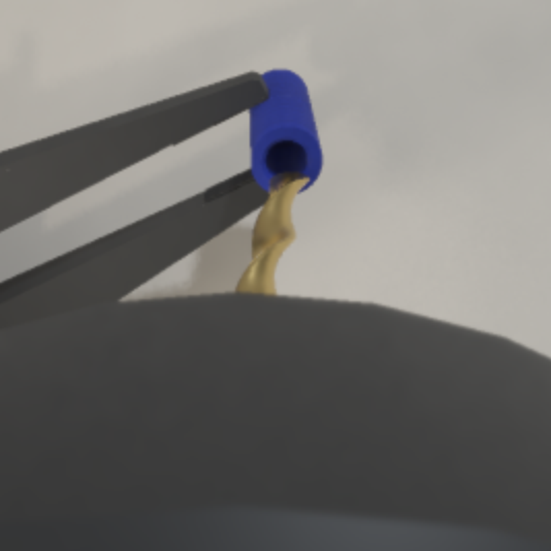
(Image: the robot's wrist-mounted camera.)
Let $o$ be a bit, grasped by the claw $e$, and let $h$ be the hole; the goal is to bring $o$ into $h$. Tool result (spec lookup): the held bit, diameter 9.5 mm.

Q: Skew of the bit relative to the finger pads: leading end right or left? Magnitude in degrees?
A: 10° right
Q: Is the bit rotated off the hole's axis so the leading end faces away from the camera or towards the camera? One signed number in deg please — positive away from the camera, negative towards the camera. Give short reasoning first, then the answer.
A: Leading end at [289, 180]
30 mm back along its center line: [268, 257]
If it were straight, that would be at [296, 233]
The difference has a component of 22.3 px away from the camera
At about 4.42 px/mm, that's 22.3 / 4.42 = 5.0 mm
Its tail end leans asin(5.0 / 30) = 10° that way, so its leading end points towards the camera
Final answer: -10
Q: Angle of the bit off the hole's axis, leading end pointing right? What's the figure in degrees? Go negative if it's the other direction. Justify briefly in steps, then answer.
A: Leading end at [289, 180]
30 mm back along its center line: [268, 257]
If it were straight, that would be at [296, 233]
The difference has a component of 30.7 px left
At about 4.88 px/mm, that's 30.7 / 4.88 = 6.3 mm
Its tail end leans asin(6.3 / 30) = 12° that way, so its leading end points right
Final answer: 12
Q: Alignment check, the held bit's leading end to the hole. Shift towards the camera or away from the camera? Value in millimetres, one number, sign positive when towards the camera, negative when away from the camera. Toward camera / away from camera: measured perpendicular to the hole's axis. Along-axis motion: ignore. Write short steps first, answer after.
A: Leading end at [289, 180], hole at [286, 162]
Gap along the axis ≈ 3.1 mm
Pushed straight in, it lands at [288, 175]
Its miss has a component of 13.6 px away from the camera
Scale that way ≈ 4.08 px/mm
Offset = 13.6 / 4.08 = 3.3 mm
Final answer: 3.3
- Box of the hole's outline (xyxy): [265, 141, 308, 182]
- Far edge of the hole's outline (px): [289, 181]
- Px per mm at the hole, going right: 4.3
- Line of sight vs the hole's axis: 20°
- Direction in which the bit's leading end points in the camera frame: [0.22, -0.66, 0.72]
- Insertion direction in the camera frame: [0.04, -0.51, 0.86]
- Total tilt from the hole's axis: 16°
